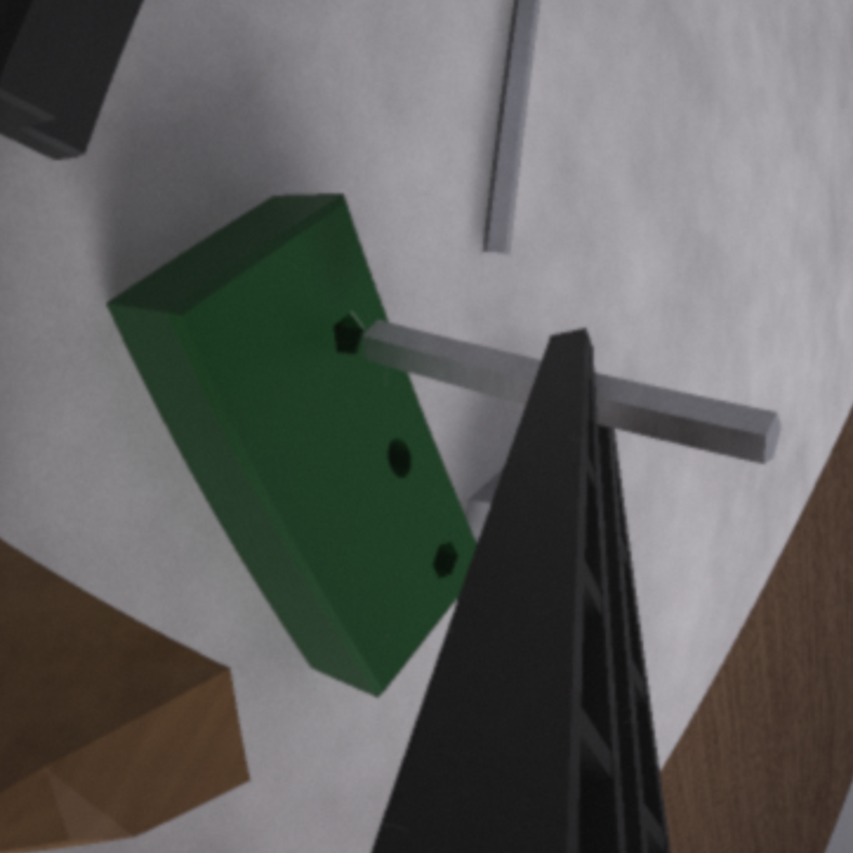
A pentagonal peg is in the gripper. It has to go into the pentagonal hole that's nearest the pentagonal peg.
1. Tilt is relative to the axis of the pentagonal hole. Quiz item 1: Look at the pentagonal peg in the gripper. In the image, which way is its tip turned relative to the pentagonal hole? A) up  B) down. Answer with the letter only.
A
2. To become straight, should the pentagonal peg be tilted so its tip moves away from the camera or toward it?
It should be tilted so its tip moves away from the camera.
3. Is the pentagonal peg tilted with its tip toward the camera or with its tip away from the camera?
It's tilted 2.3° with its tip toward the camera.
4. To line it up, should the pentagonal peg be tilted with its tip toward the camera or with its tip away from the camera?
Tilt it 2.3° with its tip away from the camera.
